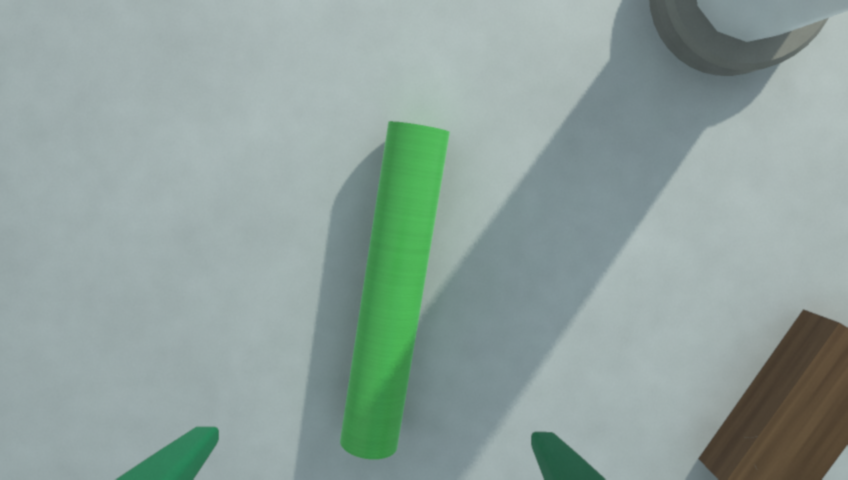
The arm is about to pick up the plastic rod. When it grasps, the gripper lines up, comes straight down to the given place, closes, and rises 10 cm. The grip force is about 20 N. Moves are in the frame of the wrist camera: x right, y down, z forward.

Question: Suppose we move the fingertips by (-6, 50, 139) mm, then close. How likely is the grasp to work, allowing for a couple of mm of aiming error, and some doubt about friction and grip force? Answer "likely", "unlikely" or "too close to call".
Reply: too close to call

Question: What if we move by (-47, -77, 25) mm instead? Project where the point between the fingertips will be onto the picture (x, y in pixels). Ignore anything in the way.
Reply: (246, 184)

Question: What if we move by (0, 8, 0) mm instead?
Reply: (375, 463)
